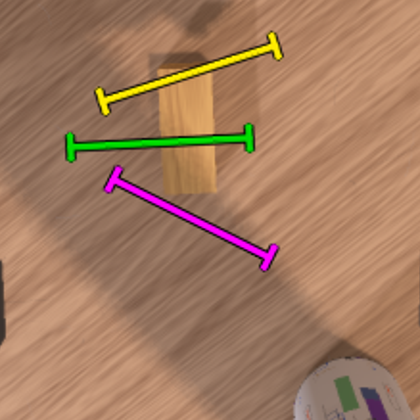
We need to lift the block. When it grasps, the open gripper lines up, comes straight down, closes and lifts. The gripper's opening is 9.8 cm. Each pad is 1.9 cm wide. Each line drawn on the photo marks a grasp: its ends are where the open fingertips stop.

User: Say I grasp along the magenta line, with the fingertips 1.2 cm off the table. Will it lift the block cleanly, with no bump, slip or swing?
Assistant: No.
